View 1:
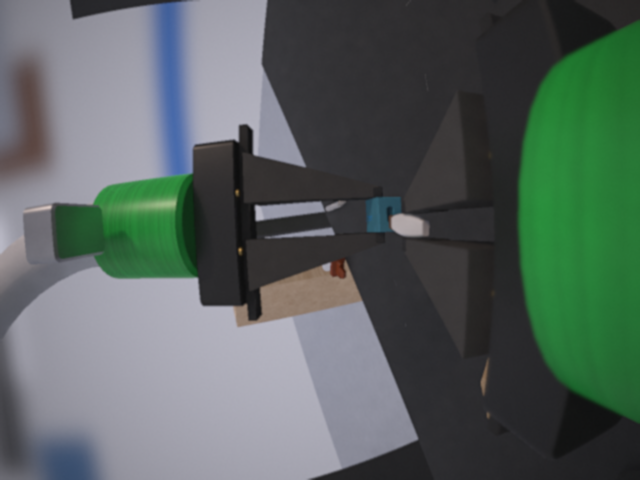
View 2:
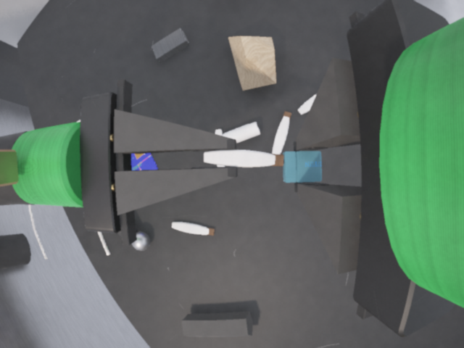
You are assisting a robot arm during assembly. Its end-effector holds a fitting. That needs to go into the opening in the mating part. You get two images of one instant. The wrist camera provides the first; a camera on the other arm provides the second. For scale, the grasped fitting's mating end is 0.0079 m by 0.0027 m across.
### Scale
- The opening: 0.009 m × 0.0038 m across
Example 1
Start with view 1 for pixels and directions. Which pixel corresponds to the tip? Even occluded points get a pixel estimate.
[391, 222]
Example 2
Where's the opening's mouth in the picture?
[390, 214]
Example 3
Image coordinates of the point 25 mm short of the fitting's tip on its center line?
[405, 224]
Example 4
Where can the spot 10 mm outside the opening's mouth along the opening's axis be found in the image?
[397, 213]
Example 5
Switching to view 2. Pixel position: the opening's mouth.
[284, 167]
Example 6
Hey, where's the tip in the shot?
[283, 160]
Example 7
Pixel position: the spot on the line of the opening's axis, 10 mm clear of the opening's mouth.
[269, 167]
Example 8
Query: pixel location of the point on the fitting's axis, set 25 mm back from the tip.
[245, 158]
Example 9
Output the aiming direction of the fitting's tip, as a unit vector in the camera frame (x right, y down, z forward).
[1.00, 0.04, -0.01]
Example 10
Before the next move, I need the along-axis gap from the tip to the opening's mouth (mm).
0.5
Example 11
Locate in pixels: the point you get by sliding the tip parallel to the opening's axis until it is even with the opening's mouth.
[283, 160]
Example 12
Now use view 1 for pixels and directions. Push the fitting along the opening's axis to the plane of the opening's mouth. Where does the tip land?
[390, 222]
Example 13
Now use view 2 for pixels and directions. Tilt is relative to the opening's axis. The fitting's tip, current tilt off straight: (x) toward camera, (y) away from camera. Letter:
y
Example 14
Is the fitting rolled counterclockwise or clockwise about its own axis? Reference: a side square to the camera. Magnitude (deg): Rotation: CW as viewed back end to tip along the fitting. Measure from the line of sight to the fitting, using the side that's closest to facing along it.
Unclear from this view: somewhere between 19.0 degrees clockwise and 20.0 degrees counterclockwise. I'd look again from closer, or from another side.
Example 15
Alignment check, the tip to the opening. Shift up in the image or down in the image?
down
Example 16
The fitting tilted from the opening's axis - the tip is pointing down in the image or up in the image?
down
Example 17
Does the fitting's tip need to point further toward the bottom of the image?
No
